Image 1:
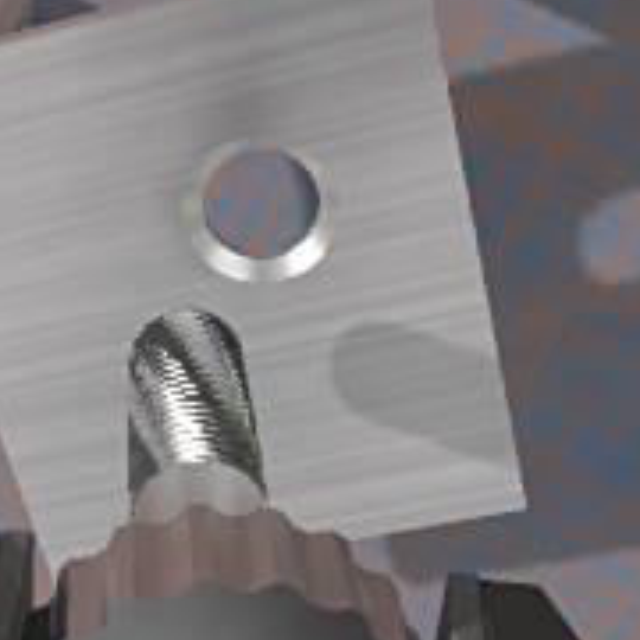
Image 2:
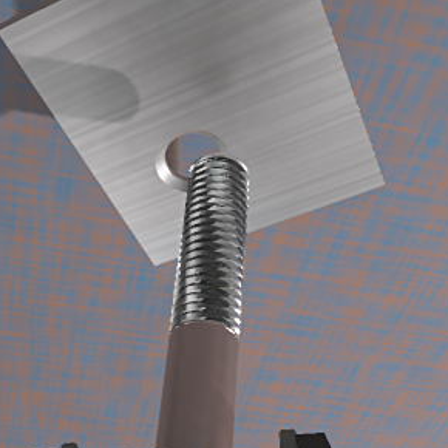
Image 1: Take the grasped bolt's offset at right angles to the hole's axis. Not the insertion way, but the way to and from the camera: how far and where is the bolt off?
7.8 mm too far from the camera

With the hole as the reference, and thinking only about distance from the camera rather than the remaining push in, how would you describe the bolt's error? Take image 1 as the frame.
Further from the camera than the target

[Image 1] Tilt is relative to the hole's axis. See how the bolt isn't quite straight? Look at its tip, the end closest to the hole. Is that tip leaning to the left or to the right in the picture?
Left

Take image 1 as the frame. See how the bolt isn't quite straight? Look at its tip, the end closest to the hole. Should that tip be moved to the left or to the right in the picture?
Right

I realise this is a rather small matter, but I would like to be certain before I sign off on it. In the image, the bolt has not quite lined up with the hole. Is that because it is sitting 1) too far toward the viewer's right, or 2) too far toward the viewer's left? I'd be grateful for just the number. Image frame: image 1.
2

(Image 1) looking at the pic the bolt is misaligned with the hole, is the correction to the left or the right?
to the right

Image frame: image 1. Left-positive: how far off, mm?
4.6 mm

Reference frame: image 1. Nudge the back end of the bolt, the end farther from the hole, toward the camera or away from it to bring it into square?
Away from it
